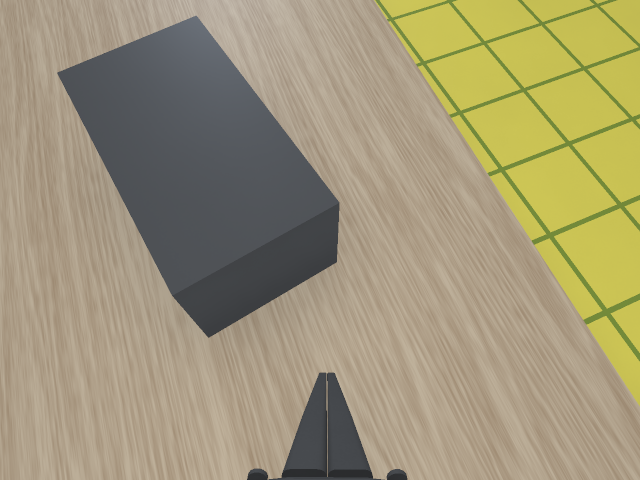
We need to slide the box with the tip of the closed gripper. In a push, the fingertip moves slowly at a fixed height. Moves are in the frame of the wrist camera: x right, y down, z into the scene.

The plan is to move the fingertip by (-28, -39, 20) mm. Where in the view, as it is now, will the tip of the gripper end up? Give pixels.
(258, 267)

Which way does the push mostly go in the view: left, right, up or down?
up

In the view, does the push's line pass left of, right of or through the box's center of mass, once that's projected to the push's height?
Through it

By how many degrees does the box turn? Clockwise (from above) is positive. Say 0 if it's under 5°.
0
